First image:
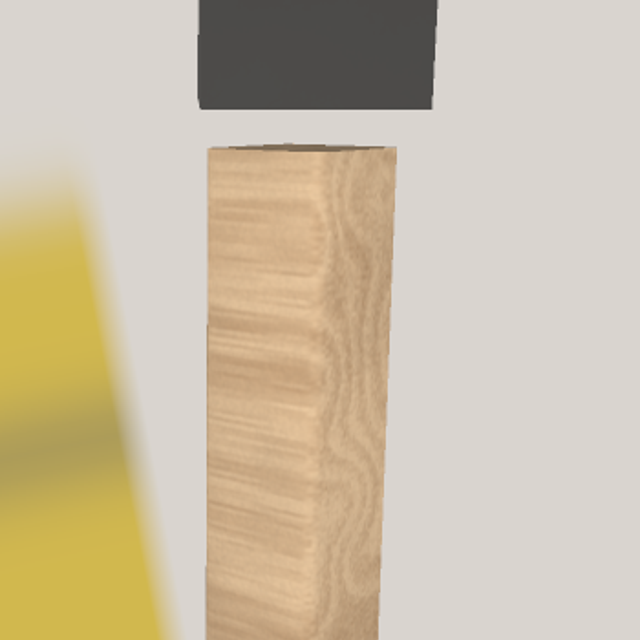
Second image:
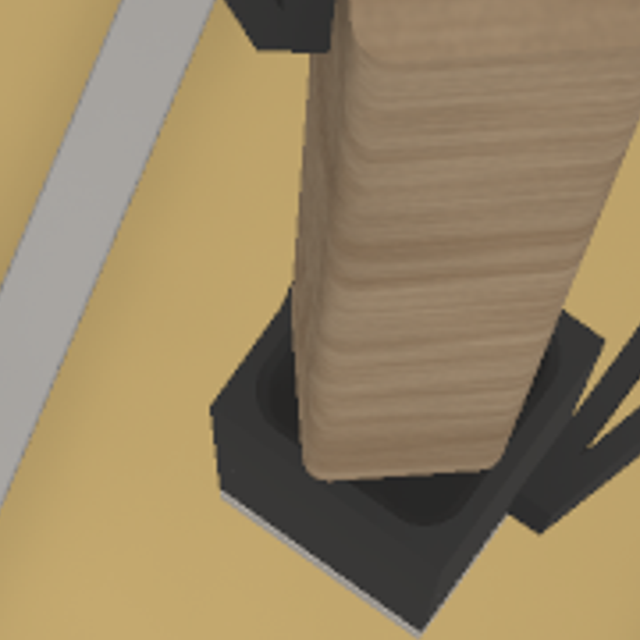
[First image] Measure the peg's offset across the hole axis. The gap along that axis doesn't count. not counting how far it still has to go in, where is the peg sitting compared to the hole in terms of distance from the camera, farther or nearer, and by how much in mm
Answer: farther, 2.1 mm
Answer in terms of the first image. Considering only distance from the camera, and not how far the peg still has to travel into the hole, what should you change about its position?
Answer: Move it closer to the camera
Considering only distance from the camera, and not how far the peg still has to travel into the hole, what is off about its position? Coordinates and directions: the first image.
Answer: It is too far from the camera
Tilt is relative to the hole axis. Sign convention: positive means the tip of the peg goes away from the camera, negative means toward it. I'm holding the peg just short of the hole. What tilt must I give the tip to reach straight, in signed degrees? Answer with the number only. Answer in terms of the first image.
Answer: -2
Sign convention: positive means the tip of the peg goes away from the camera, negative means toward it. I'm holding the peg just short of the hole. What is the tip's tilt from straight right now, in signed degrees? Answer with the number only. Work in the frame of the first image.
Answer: 2
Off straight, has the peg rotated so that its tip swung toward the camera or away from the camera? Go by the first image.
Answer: Away from the camera
